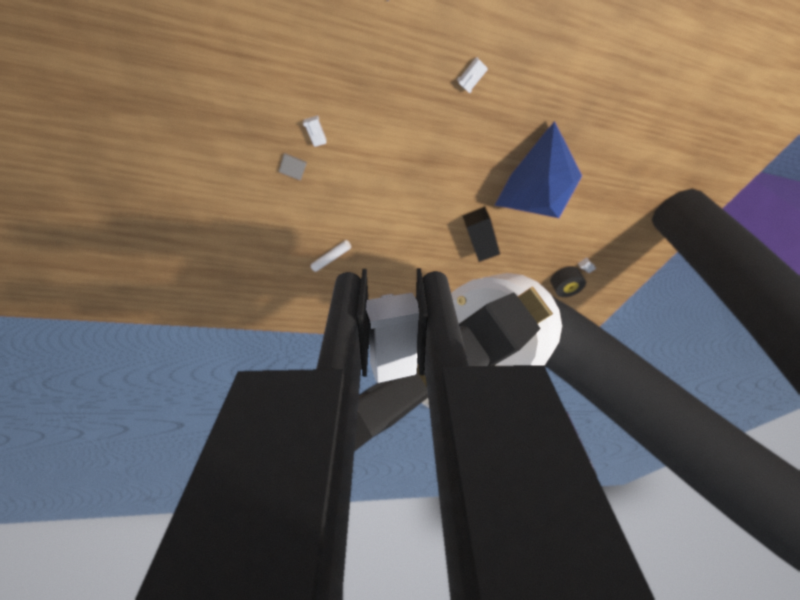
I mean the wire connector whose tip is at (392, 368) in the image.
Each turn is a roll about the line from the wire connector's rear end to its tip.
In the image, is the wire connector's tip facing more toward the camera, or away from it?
Away

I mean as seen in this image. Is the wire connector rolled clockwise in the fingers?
No

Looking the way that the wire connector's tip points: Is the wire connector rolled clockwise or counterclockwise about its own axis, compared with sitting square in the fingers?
Counterclockwise

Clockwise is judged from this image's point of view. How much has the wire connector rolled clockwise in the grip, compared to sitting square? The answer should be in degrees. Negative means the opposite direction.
-15.4
